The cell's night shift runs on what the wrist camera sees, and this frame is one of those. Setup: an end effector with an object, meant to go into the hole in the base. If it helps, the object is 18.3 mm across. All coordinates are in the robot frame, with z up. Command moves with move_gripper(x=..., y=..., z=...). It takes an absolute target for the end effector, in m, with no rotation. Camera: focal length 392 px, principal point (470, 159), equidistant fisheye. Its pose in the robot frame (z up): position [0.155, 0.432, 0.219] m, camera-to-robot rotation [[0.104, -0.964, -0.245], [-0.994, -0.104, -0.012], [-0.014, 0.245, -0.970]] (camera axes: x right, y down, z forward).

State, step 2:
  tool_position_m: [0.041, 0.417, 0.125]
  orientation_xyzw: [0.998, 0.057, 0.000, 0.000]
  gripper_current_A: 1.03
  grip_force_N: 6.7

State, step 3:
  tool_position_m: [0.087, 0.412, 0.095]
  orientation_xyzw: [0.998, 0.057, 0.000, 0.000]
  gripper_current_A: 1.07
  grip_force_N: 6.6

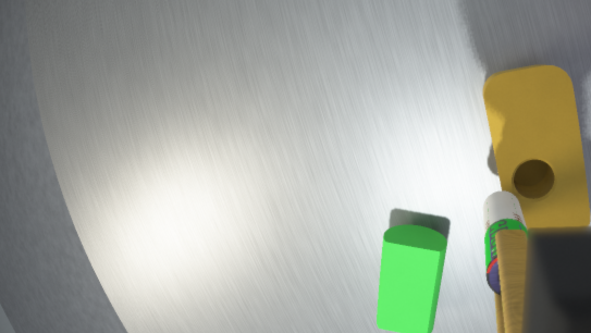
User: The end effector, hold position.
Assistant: move_gripper(x=0.087, y=0.412, z=0.095)
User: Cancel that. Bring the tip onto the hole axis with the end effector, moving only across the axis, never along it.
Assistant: move_gripper(x=0.101, y=0.397, z=0.095)
